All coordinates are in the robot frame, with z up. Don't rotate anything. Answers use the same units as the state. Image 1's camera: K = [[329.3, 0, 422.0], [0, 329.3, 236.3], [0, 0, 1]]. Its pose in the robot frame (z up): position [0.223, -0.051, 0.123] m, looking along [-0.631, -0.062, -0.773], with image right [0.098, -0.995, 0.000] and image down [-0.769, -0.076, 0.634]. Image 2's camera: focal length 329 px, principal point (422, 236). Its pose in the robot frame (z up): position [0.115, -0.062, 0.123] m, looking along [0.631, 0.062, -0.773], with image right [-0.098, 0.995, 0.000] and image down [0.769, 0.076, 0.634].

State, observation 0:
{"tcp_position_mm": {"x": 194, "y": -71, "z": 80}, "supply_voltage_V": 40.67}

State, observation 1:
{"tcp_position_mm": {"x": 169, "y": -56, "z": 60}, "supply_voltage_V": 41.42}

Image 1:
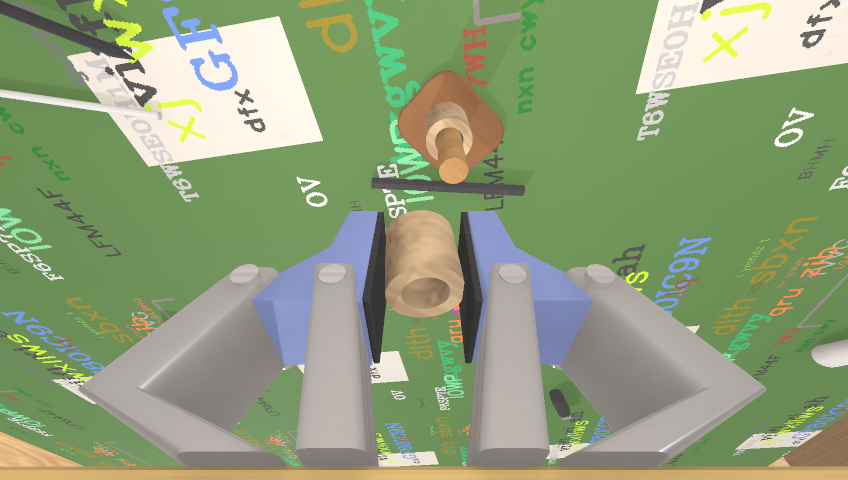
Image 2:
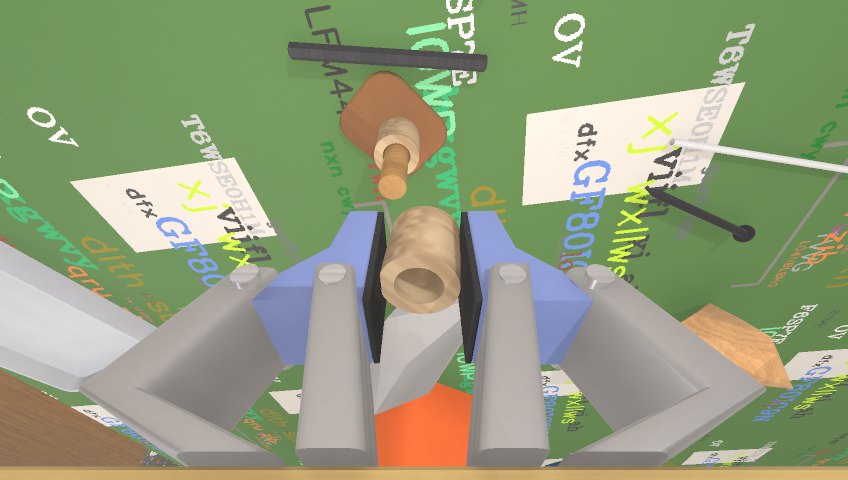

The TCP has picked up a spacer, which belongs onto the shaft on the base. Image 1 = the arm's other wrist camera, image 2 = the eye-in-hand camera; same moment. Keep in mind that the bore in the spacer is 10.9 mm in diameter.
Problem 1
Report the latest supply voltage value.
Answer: 41.42 V
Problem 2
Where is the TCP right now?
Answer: {"x": 169, "y": -56, "z": 60}
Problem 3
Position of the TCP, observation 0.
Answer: {"x": 194, "y": -71, "z": 80}
